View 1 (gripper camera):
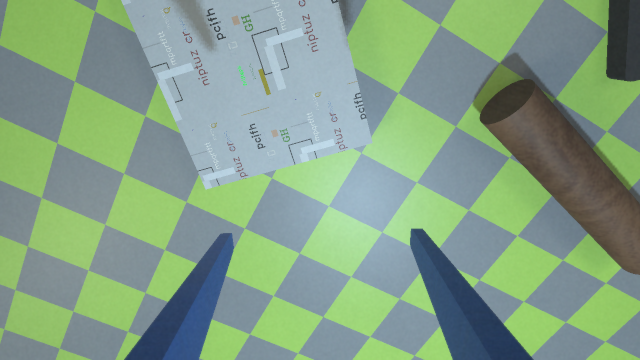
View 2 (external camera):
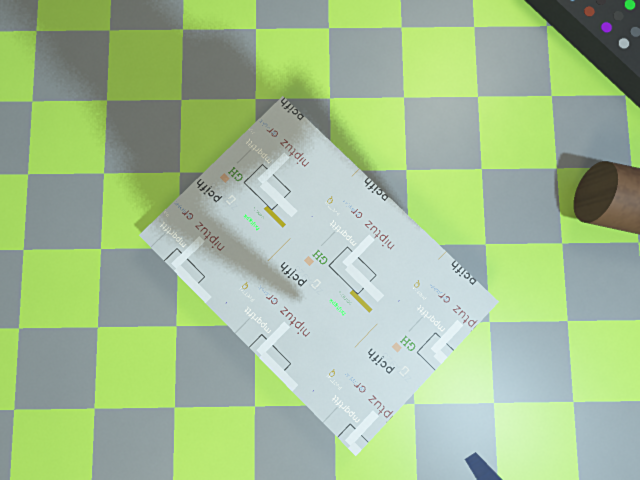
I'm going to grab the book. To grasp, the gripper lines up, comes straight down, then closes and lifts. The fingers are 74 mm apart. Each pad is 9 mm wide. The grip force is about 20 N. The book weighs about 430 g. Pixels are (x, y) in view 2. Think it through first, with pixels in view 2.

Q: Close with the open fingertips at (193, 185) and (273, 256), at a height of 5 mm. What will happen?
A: Way in: a finger hits the book at (274, 250).
Answer: A finger hits the book on the way in.
